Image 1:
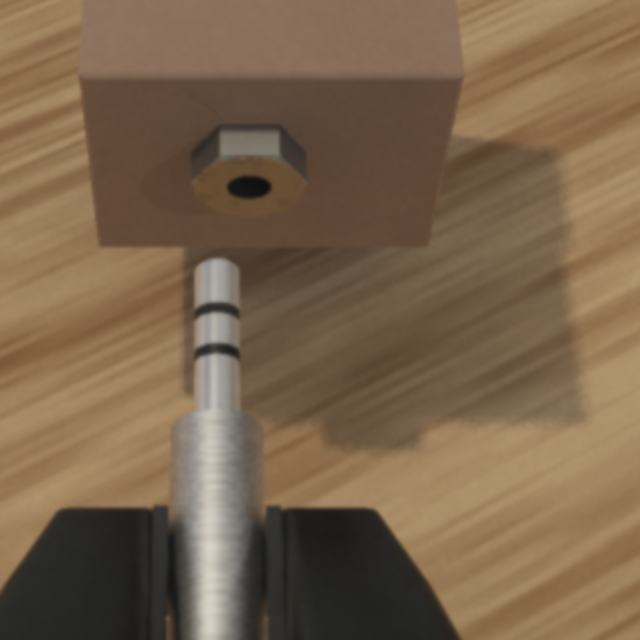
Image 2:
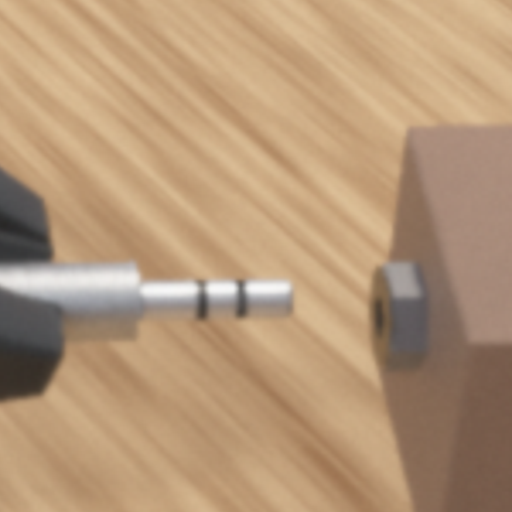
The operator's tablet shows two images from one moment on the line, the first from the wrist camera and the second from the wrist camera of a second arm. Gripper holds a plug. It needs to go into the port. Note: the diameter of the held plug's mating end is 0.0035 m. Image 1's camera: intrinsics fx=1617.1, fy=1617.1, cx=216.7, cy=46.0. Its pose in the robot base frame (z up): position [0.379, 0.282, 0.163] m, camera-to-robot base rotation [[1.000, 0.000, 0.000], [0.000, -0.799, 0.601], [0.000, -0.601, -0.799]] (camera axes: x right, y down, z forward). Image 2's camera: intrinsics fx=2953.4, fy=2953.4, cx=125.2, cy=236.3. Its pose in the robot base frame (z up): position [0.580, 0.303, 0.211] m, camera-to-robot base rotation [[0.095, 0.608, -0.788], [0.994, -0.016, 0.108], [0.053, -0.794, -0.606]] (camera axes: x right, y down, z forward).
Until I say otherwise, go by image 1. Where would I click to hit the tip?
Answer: x=217, y=265
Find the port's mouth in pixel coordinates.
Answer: x=249, y=187
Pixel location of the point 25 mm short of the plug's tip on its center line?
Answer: x=217, y=574
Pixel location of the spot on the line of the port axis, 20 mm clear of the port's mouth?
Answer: x=252, y=411
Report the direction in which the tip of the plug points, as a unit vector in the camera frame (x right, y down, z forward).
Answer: [0.00, -0.80, 0.60]
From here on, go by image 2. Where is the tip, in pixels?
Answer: x=291, y=298
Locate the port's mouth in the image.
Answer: x=379, y=317
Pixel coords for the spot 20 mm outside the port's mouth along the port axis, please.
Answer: x=154, y=321
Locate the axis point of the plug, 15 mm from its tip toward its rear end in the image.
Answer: x=123, y=301
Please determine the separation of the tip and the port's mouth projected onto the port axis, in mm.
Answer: 7.5 mm
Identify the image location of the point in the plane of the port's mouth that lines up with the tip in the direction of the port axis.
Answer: x=375, y=297
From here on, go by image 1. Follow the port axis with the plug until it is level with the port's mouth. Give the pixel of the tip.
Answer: x=217, y=186
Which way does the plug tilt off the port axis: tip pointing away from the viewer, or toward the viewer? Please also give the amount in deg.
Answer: 0°
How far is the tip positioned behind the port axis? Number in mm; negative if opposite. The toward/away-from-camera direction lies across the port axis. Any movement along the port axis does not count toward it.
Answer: -0.2
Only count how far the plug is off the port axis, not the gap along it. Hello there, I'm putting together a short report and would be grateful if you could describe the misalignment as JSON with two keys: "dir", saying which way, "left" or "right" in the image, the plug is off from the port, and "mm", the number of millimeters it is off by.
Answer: {"dir": "left", "mm": 2.7}
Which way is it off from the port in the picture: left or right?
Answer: Left
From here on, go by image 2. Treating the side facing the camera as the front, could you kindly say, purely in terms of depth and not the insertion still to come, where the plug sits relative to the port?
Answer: Behind it
